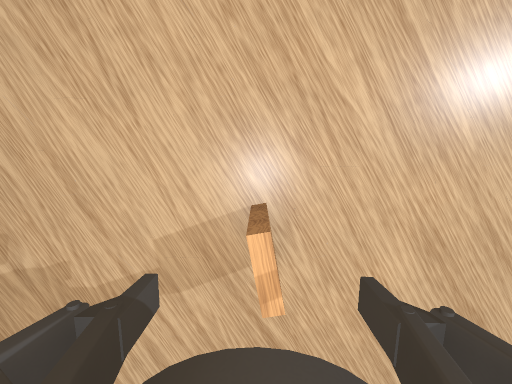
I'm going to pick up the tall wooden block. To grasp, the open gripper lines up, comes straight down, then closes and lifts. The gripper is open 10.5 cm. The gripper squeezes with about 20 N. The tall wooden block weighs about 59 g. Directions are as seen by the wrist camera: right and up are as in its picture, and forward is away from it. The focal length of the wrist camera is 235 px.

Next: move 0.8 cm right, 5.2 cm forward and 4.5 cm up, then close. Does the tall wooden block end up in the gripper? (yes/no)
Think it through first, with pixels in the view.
Open fingertips: (198, 201) and (339, 202)
Their height above the table: 7.5 cm
Way in: clear.
Between the pads: nothing. They close 0.6 cm to the side of it.
Answer: no

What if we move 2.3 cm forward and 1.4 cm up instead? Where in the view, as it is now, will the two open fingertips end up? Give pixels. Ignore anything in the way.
(173, 253) and (342, 255)

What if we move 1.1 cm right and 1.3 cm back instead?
(170, 302) and (394, 305)
